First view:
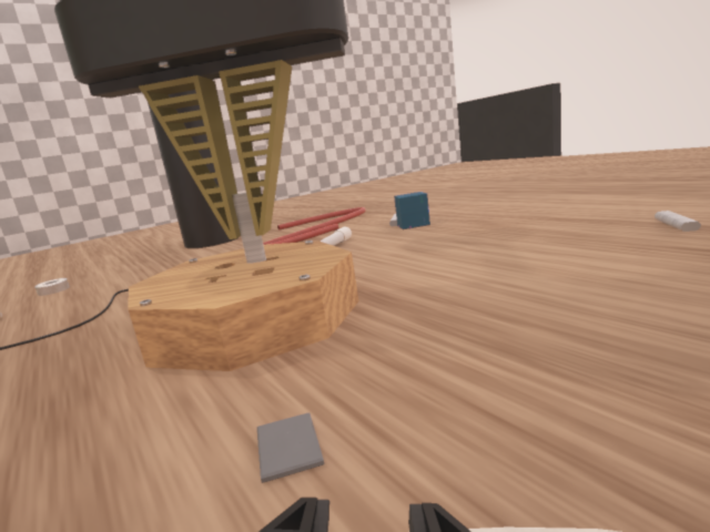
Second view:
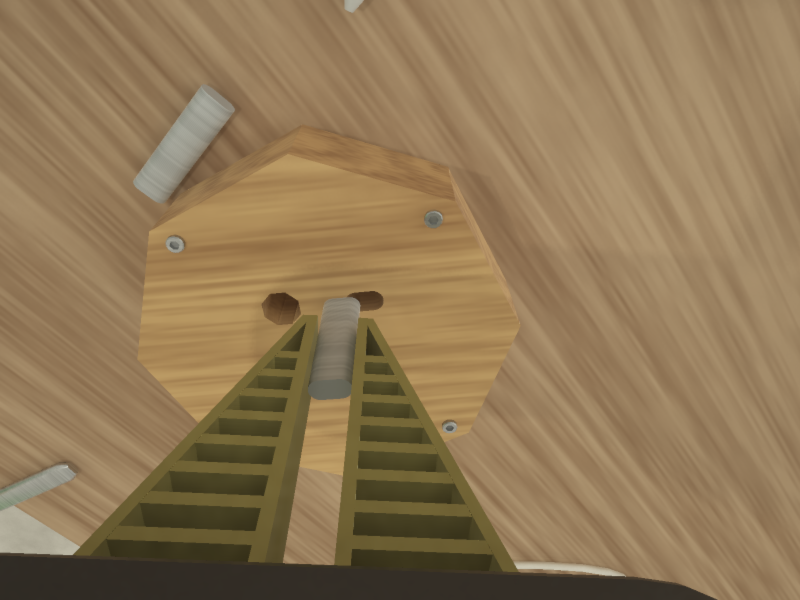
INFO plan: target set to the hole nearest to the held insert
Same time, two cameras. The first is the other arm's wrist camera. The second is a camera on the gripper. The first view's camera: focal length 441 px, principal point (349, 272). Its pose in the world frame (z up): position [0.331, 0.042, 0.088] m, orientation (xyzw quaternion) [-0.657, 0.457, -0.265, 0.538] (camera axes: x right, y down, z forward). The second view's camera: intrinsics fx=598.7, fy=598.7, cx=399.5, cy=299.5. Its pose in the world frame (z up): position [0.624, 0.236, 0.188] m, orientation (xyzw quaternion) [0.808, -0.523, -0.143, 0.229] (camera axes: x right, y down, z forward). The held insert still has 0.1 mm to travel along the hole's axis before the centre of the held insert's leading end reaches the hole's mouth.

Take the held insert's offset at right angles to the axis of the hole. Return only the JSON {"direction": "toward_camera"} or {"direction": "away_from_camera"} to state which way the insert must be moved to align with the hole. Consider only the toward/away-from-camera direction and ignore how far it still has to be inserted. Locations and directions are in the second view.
{"direction": "toward_camera"}

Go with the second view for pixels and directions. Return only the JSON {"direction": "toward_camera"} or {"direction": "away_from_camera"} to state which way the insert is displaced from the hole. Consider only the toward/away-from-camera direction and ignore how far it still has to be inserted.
{"direction": "away_from_camera"}

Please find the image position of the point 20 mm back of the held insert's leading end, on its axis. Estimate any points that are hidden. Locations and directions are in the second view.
(336, 344)

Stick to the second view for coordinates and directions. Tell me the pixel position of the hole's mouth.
(364, 301)

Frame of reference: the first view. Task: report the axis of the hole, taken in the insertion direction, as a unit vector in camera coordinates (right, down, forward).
[0.14, 0.95, 0.28]

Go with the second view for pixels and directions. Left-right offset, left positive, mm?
7 mm

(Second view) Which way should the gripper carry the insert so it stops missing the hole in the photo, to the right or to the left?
It should carry it to the right.

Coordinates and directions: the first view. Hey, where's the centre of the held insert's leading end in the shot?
(256, 261)

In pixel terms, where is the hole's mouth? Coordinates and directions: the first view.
(269, 259)

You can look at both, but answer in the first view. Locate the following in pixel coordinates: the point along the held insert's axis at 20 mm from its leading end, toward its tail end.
(249, 227)

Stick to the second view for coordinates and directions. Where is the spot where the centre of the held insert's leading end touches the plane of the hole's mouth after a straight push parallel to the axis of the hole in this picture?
(341, 306)

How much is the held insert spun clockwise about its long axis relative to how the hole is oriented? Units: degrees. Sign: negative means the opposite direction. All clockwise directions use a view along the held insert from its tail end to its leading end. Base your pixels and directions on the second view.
+0.9

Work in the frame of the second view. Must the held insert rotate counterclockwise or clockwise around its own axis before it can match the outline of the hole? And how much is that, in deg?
0.9 deg counterclockwise

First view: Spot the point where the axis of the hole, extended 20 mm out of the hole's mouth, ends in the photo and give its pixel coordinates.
(262, 225)

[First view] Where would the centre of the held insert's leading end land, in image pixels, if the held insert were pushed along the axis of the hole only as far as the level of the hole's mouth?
(256, 261)

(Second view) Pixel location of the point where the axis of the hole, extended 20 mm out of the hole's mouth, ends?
(361, 338)

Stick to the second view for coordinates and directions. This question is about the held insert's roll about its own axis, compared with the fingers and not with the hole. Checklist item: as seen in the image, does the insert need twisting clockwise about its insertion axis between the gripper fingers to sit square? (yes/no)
Yes

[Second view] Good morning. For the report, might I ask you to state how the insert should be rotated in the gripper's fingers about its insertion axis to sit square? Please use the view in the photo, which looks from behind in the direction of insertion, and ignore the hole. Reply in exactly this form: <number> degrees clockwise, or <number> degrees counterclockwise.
9.1 degrees clockwise

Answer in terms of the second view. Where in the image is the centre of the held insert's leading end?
(341, 306)
